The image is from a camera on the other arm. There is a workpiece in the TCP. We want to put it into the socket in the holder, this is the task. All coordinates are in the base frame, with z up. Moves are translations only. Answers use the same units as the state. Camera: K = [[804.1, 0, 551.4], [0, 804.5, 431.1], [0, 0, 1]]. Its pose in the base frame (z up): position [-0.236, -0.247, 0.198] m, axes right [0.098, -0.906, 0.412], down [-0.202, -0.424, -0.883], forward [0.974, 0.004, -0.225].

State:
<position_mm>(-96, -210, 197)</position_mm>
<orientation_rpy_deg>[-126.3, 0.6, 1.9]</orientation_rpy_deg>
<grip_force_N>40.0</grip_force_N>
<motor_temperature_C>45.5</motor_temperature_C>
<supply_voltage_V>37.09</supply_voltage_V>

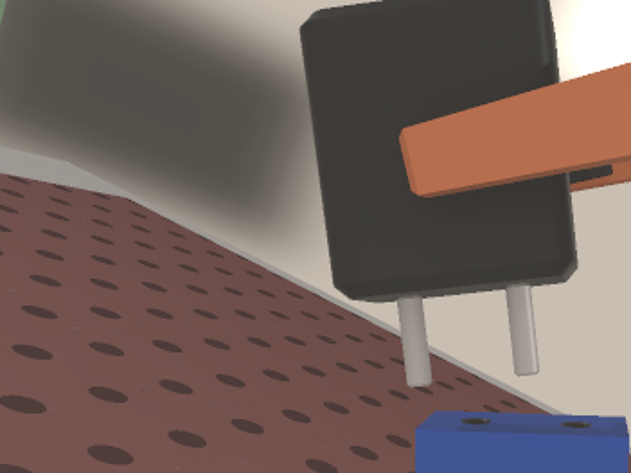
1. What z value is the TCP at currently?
197

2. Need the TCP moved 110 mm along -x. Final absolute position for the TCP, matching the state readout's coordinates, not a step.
(-206, -210, 197)

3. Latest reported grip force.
40.0 N
